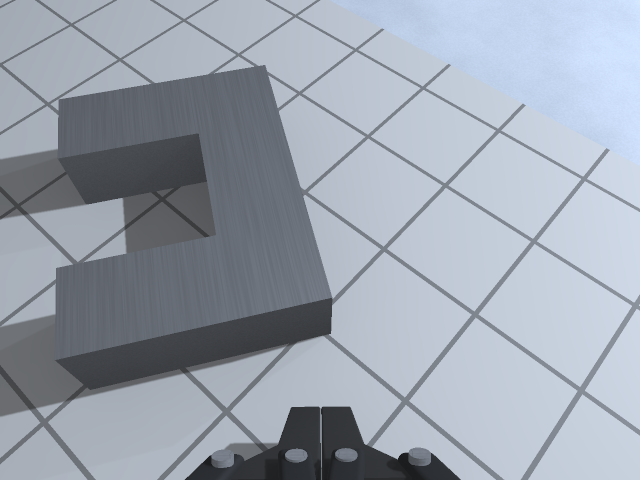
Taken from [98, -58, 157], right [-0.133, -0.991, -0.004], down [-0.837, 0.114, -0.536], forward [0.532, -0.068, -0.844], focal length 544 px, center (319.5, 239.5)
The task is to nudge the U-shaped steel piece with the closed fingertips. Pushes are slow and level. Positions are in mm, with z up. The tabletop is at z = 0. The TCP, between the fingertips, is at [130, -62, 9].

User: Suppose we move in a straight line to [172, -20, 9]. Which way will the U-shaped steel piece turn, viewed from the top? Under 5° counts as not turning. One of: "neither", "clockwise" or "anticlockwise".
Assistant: clockwise
